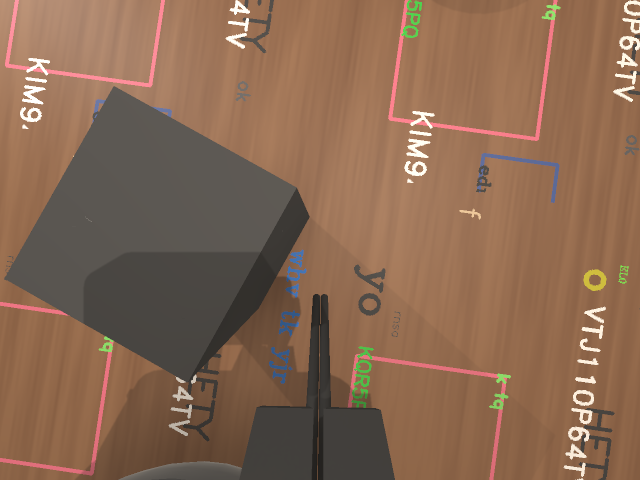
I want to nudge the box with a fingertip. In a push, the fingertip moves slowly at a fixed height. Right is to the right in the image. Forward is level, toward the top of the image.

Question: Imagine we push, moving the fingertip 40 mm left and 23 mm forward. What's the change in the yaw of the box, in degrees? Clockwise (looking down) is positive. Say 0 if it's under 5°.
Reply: 0

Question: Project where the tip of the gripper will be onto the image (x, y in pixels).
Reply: [226, 251]

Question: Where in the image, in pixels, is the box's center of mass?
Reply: [212, 236]

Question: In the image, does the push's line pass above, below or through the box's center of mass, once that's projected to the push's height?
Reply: Through it
